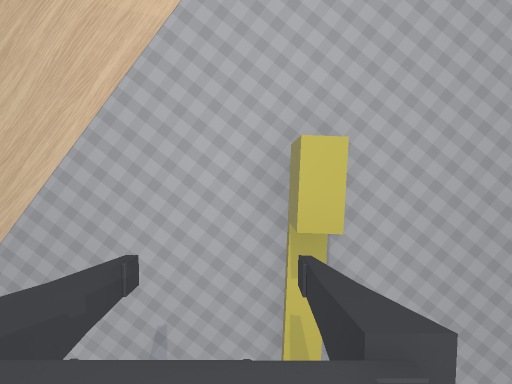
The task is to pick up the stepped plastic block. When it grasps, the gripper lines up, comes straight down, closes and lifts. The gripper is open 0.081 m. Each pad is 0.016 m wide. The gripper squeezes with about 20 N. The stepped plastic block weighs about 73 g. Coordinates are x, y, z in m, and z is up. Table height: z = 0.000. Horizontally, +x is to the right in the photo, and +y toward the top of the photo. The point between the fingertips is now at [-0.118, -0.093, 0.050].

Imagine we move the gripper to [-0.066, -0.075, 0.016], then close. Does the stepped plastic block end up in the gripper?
Yes

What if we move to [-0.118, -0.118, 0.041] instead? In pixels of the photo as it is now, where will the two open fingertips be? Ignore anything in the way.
[148, 308] and [295, 309]

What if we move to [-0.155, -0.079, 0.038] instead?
[80, 237] and [227, 238]
